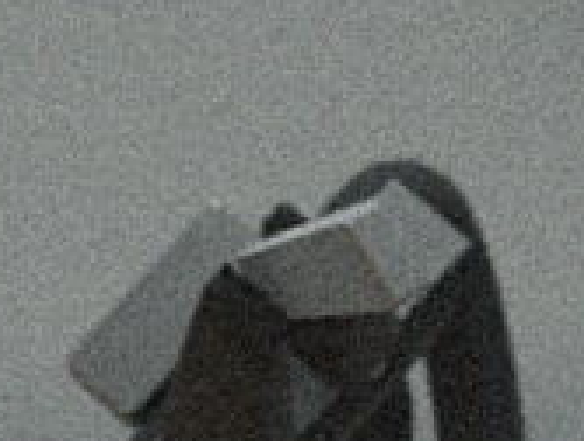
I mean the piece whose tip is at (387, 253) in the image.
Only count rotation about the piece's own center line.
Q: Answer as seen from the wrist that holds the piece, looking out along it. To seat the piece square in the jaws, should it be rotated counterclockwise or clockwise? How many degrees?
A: 15 degrees clockwise

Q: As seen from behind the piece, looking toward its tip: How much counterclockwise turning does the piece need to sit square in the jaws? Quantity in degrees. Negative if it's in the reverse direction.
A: -15

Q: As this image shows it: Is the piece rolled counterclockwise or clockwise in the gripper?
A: clockwise

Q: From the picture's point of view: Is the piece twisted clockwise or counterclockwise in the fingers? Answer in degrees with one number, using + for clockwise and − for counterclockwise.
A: 15
